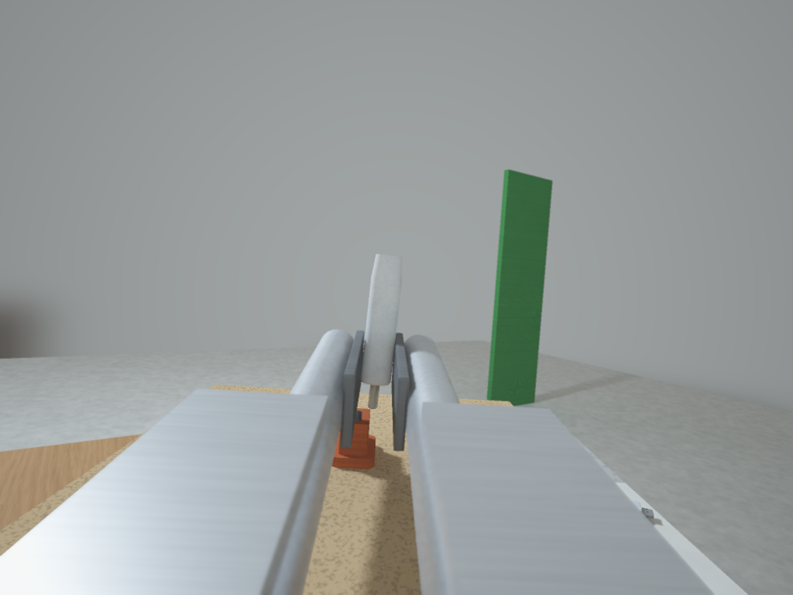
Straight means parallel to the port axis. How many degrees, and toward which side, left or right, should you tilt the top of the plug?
2 degrees, left
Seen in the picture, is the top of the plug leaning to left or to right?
right
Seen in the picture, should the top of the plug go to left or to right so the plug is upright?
left
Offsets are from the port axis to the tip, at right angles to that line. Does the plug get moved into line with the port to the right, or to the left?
left
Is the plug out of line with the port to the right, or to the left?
right
